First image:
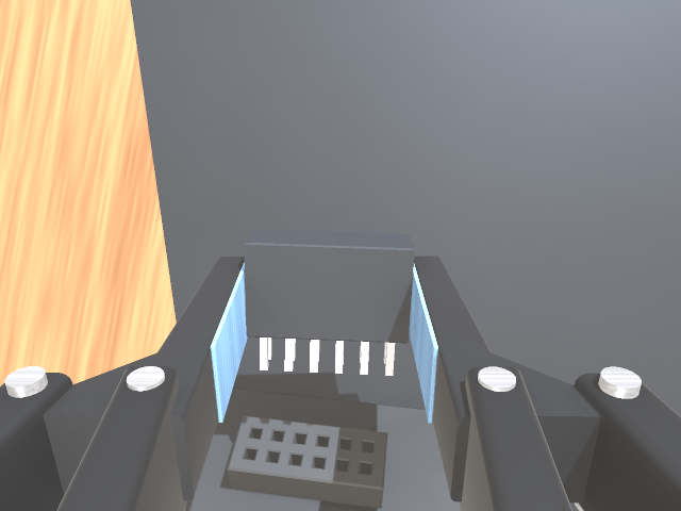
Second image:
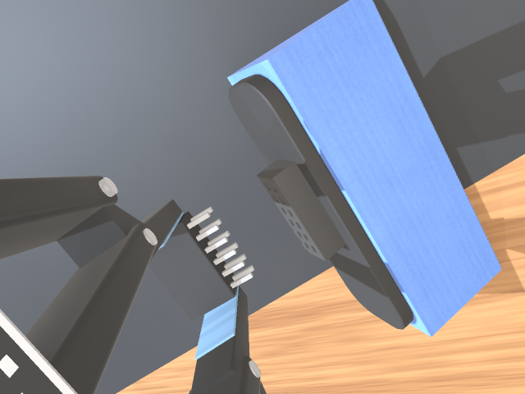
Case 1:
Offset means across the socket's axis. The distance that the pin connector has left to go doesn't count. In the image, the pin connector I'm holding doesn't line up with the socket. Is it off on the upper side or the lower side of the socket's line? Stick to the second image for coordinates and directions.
upper

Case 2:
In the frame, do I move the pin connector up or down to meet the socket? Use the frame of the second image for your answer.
down

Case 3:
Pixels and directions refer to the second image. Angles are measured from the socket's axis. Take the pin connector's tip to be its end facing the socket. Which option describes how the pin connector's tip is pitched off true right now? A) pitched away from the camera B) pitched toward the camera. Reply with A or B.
B

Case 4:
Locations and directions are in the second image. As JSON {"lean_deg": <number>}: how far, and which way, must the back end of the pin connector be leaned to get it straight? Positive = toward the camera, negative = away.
{"lean_deg": 24.5}

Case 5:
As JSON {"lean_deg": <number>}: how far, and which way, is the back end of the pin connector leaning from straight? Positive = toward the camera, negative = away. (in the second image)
{"lean_deg": -24.5}

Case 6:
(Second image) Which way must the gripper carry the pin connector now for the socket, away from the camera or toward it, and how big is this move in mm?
Toward the camera, 7.1 mm.

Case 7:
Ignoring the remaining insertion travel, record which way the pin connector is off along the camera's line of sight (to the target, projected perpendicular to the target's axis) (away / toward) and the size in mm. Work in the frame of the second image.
Away, 7.1 mm

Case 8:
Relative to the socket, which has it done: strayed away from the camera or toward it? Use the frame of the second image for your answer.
away

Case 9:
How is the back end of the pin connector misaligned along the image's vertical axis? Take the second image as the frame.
Tilted up
